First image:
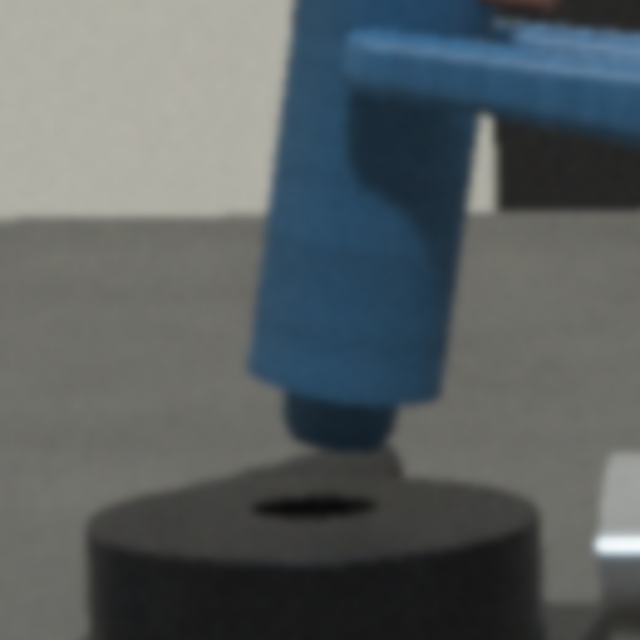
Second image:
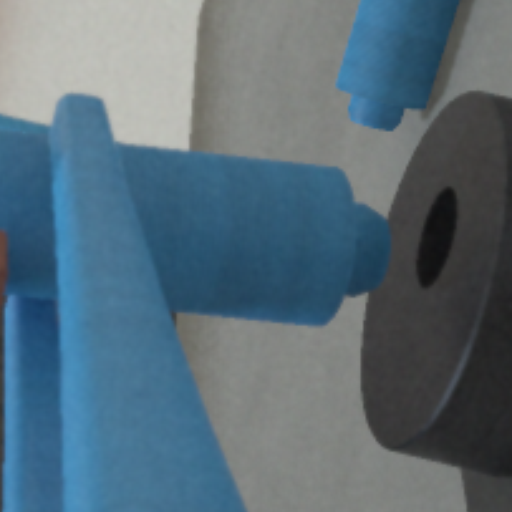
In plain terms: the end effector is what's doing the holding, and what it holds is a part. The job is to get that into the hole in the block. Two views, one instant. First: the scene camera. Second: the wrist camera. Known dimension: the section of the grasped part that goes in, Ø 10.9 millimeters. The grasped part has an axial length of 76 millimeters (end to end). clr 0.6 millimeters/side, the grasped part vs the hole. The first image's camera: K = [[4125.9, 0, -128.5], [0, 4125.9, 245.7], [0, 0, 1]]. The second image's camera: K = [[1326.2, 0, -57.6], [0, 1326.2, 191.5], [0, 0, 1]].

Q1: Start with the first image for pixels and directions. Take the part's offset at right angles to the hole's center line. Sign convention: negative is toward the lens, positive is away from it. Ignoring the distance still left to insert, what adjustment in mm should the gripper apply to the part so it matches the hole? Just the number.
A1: 3

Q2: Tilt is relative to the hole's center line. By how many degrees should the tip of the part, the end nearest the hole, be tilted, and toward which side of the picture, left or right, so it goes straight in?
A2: 9.6° to the right

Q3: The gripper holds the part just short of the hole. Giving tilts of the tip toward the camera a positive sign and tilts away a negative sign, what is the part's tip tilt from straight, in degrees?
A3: -3.7°

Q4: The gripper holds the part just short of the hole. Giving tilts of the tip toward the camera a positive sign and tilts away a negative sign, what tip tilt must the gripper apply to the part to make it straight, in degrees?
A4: +3.7°
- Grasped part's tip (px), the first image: (335, 441)
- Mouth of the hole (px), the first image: (313, 507)
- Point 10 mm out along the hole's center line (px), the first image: (309, 403)
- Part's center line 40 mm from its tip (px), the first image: (392, 24)
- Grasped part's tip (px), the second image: (374, 251)
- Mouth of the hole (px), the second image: (436, 237)
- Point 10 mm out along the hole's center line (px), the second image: (350, 217)
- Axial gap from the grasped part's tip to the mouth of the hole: 7 mm
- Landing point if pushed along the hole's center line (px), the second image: (432, 265)
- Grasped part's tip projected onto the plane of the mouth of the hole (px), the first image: (338, 511)

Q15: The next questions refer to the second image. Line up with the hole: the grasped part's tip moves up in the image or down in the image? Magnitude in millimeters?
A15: Up, 3 mm
